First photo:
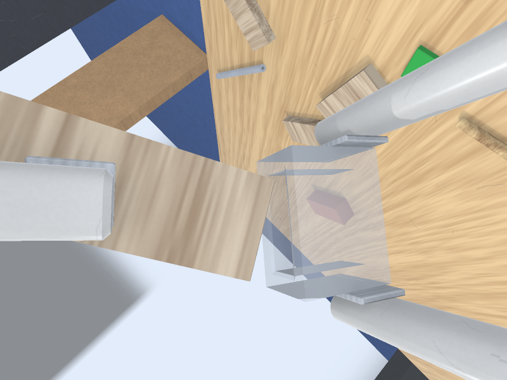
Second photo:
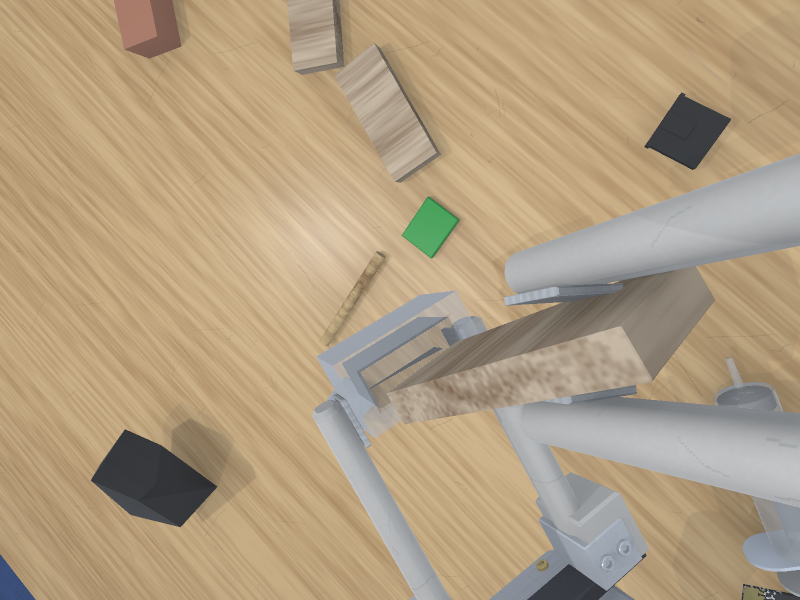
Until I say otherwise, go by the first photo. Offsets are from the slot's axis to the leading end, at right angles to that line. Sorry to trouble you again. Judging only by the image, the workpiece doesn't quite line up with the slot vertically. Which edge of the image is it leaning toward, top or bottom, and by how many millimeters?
Bottom, 1 mm
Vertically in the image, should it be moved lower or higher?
Higher
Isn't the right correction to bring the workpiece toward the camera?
No
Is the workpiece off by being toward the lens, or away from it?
Toward the lens, 4 mm.
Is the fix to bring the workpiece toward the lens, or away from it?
Away from the lens, 4 mm.
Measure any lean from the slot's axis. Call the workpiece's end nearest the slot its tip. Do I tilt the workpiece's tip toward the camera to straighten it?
No.
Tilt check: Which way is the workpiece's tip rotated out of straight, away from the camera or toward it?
The tip is rotated 7° toward the camera.
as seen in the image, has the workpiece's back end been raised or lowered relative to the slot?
it's been raised.
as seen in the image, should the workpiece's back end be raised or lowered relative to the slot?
it should be lowered.
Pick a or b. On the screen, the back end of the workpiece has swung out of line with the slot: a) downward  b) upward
b
